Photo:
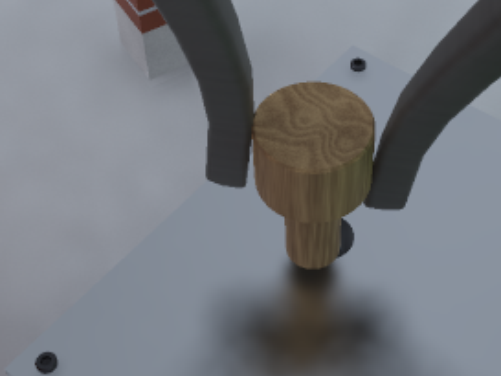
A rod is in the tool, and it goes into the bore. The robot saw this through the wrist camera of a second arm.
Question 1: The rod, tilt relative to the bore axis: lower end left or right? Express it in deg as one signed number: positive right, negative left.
0.8

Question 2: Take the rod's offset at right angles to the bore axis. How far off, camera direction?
6 mm too close to the camera.

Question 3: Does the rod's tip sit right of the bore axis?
no

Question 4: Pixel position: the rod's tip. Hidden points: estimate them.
(312,250)

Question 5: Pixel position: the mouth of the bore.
(326,236)

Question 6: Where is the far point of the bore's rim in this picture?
(327,213)

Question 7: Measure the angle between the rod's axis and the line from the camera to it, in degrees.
34.4

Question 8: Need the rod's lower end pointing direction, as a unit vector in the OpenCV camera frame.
[0.01, 0.69, 0.72]

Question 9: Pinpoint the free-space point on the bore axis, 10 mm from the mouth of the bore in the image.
(327,207)

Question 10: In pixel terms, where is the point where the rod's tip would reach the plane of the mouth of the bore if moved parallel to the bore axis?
(312,258)
